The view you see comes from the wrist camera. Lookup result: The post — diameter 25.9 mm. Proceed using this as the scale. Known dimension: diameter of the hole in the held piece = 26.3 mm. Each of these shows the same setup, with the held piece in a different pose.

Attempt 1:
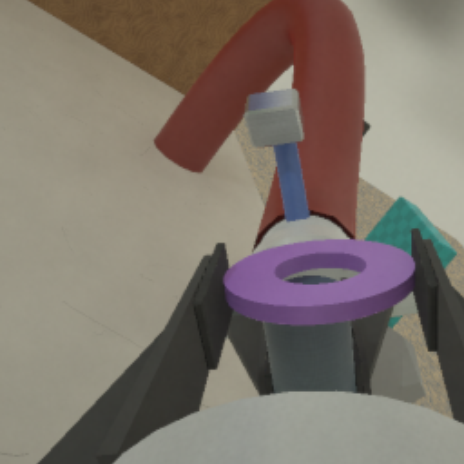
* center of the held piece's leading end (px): [321, 283]
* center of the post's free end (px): [304, 298]
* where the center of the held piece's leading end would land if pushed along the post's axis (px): [323, 298]
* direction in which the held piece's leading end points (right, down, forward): [0.05, 0.96, 0.26]
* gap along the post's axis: 5.2 mm

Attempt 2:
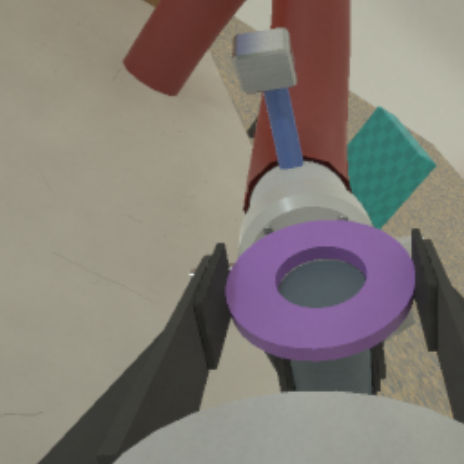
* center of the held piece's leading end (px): [322, 288]
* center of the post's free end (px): [322, 288]
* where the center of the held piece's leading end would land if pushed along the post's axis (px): [322, 288]
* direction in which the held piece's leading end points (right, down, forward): [0.03, 0.81, 0.59]
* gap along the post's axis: 0.3 mm

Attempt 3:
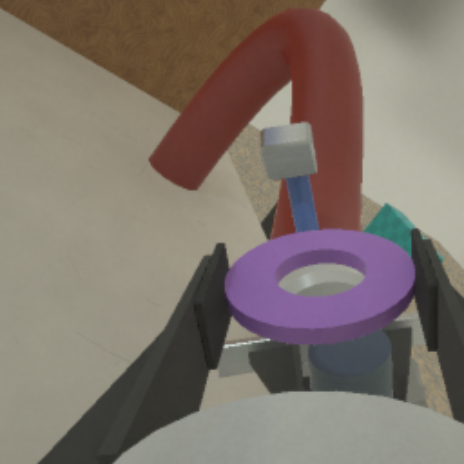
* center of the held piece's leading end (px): [322, 286]
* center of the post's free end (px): [349, 347]
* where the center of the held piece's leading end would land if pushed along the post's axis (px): [328, 349]
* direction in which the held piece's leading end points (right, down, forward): [0.03, 0.90, 0.43]
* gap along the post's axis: 23.1 mm

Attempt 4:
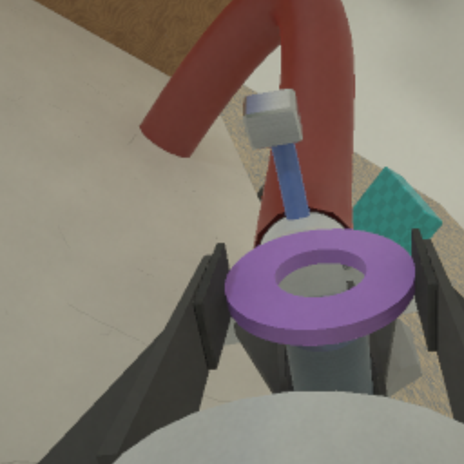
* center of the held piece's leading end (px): [322, 286]
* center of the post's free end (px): [325, 321]
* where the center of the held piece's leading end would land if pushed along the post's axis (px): [327, 326]
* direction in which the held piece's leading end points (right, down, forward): [0.05, 0.90, 0.44]
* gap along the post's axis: 15.1 mm

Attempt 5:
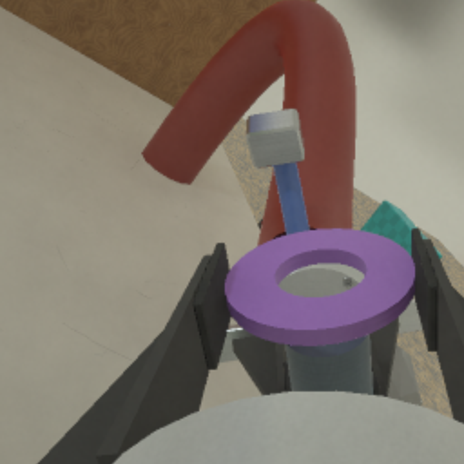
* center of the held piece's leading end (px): [322, 286]
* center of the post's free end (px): [326, 328]
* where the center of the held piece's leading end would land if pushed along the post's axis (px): [326, 328]
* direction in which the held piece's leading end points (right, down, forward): [0.05, 0.90, 0.44]
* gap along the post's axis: 15.1 mm

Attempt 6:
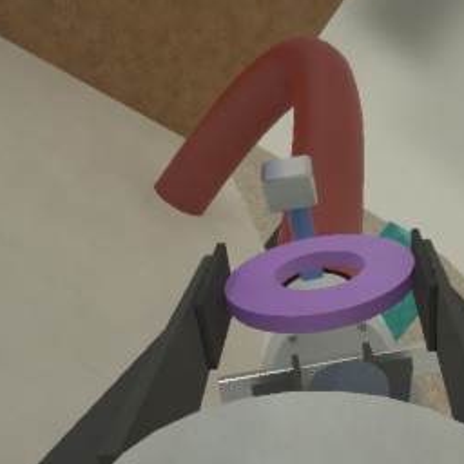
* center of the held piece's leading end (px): [322, 284]
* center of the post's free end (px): [347, 386]
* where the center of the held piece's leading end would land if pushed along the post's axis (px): [334, 387]
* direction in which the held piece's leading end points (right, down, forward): [0.12, 0.94, 0.32]
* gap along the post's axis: 37.9 mm

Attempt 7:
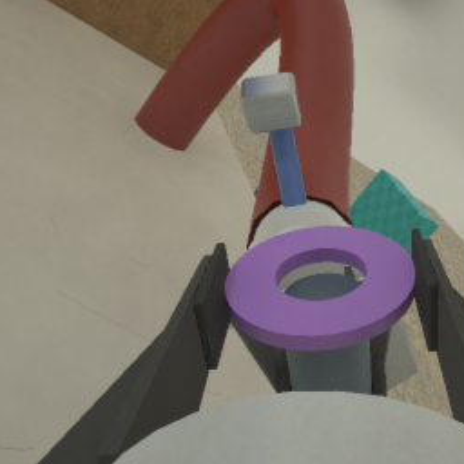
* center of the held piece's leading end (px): [322, 287]
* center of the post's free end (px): [323, 298]
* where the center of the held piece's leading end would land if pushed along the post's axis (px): [323, 298]
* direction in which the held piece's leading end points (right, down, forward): [0.03, 0.87, 0.48]
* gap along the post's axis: 4.2 mm

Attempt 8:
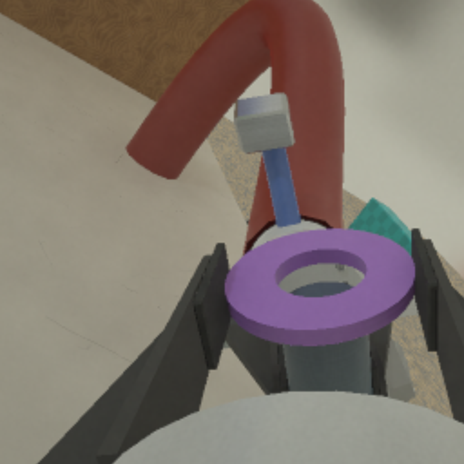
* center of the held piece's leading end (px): [322, 286]
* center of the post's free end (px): [322, 305]
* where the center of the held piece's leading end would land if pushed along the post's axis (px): [323, 301]
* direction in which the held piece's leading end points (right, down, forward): [0.05, 0.90, 0.44]
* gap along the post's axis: 5.3 mm
